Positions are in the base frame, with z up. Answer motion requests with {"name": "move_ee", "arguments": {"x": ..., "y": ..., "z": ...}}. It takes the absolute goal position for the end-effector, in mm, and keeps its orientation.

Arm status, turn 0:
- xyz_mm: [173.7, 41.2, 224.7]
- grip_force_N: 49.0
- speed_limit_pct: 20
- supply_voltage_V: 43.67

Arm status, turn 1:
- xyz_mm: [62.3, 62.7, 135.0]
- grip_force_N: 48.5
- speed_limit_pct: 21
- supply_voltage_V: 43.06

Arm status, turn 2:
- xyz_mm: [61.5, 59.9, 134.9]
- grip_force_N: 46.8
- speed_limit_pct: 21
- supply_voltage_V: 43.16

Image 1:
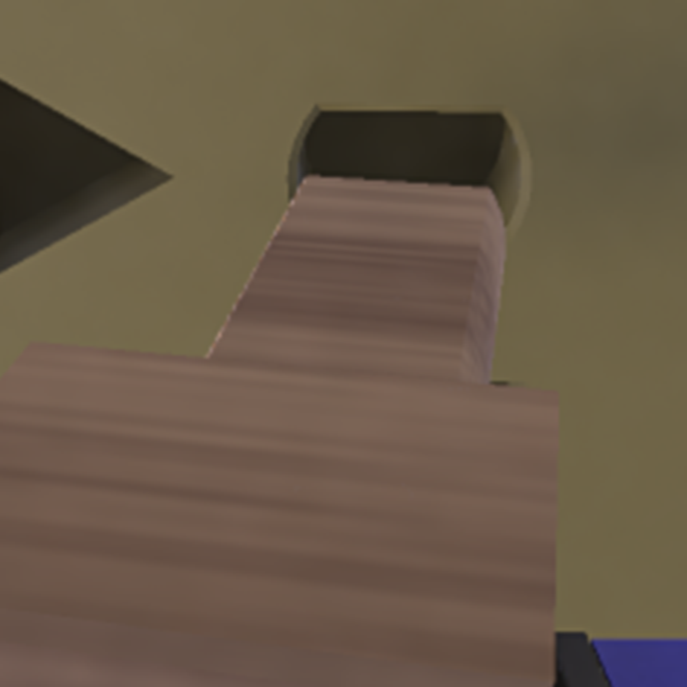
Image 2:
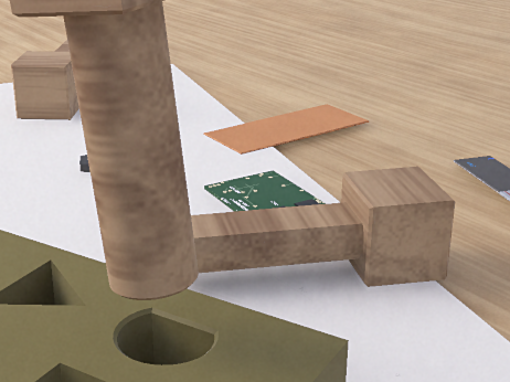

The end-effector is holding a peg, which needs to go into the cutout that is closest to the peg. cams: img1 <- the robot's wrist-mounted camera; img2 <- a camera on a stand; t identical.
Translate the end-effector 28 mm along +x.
{"name": "move_ee", "arguments": {"x": 89.5, "y": 59.9, "z": 134.9}}
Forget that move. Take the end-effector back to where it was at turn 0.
{"name": "move_ee", "arguments": {"x": 173.7, "y": 41.2, "z": 224.7}}
